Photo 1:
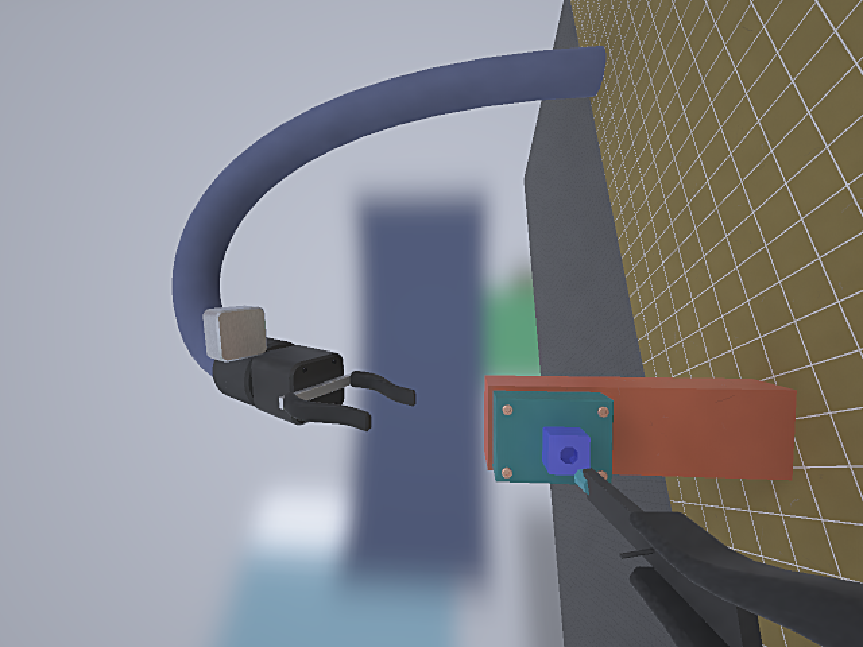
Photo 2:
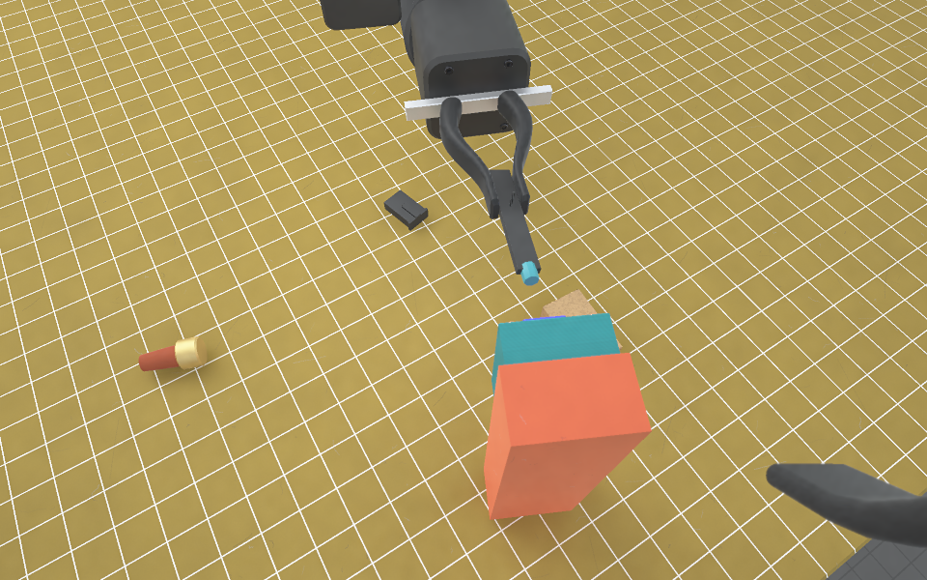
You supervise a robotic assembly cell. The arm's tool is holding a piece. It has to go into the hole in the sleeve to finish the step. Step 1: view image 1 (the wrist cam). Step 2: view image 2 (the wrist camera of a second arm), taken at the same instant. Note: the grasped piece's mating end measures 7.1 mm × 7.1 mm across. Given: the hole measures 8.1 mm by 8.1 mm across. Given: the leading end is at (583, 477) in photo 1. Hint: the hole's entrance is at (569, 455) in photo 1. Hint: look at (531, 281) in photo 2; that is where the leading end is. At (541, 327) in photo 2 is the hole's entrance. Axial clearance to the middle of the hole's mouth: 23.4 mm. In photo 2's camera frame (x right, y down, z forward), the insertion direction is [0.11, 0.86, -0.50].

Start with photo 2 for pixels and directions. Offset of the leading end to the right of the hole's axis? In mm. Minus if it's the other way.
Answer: 0

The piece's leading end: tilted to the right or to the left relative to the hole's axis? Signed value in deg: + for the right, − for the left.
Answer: 5

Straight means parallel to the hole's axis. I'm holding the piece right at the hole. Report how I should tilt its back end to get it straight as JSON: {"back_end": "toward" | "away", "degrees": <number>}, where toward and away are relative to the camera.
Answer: {"back_end": "toward", "degrees": 5}

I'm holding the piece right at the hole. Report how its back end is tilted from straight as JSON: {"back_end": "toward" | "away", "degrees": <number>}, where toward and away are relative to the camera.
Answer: {"back_end": "away", "degrees": 5}

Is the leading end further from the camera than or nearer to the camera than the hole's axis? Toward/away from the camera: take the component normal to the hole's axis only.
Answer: nearer

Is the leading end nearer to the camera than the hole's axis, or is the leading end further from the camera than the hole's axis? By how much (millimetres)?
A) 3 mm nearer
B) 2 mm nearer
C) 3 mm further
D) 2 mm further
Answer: B

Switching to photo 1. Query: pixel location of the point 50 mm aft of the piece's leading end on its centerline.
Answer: (666, 554)

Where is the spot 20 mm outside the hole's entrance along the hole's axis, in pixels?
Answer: (583, 475)

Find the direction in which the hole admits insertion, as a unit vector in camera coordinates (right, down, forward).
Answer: [0.07, -0.05, 1.00]

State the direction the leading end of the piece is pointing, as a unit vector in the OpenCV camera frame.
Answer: [-0.02, 0.01, 1.00]

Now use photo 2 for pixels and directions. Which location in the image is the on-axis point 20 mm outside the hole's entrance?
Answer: (534, 288)

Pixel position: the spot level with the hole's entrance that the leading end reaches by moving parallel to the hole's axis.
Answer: (540, 325)

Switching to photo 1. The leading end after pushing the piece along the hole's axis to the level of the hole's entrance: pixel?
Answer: (565, 453)
